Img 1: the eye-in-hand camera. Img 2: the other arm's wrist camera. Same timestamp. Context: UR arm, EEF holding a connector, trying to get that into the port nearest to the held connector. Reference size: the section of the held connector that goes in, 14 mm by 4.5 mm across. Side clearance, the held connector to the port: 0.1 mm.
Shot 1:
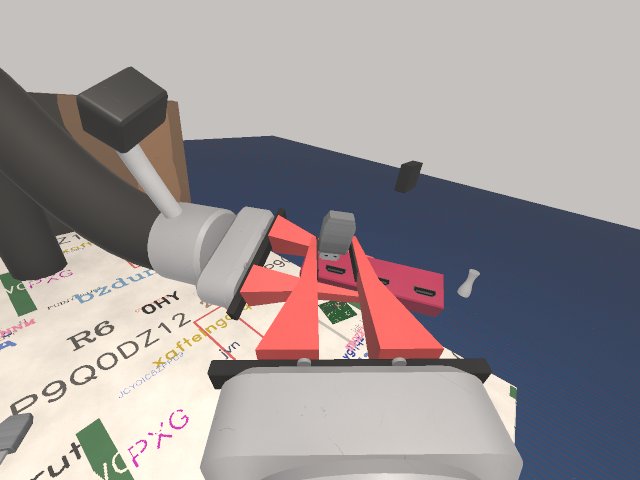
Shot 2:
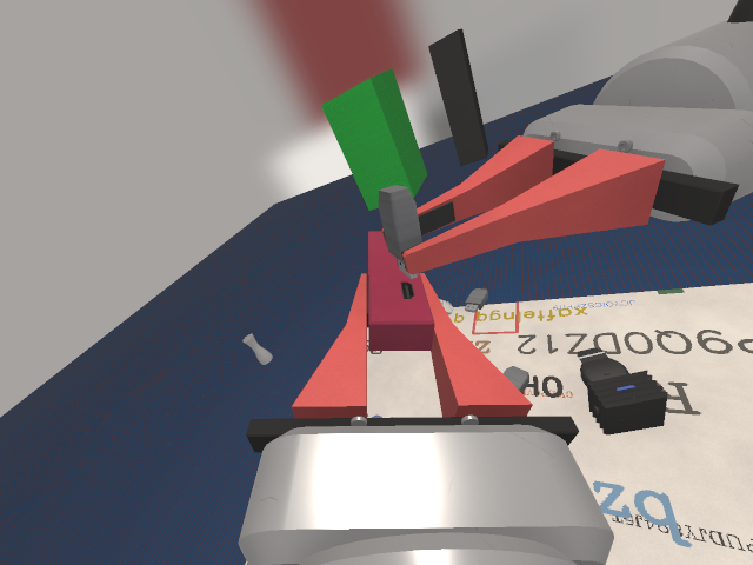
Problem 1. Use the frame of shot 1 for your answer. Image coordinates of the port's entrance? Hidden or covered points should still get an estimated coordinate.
(335, 270)
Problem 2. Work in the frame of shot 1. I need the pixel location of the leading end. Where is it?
(329, 258)
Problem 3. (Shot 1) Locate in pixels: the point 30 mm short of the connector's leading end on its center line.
(339, 224)
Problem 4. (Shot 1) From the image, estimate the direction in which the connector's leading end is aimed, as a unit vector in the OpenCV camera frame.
[-0.18, 0.73, 0.66]
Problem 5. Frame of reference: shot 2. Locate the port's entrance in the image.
(407, 289)
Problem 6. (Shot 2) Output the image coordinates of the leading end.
(409, 272)
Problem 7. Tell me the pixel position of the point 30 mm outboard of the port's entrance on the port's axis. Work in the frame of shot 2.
(411, 231)
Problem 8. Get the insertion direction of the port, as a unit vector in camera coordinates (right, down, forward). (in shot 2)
[0.00, 0.85, 0.53]
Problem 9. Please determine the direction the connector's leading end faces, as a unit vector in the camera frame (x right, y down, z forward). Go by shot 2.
[0.23, 0.87, 0.43]
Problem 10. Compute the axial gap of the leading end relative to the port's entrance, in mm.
12.6 mm
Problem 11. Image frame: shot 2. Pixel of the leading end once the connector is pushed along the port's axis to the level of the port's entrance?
(407, 296)
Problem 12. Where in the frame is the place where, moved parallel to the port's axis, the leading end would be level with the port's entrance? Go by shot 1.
(328, 267)
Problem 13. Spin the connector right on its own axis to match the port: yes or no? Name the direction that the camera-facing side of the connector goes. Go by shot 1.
No
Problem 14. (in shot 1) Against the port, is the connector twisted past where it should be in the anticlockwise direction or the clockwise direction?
anticlockwise
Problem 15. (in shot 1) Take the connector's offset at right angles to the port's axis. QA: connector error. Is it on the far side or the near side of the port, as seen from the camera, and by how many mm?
Far side, 1.3 mm
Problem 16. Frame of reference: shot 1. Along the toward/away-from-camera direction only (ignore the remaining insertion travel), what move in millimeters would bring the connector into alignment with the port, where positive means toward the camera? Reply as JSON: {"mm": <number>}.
{"mm": 1.3}
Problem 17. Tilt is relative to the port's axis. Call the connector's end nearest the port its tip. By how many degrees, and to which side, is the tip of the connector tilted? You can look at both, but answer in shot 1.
8° to the left
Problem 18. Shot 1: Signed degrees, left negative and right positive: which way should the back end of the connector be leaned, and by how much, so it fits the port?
-8°
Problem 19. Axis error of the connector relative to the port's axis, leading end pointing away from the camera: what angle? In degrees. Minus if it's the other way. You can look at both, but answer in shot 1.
-12
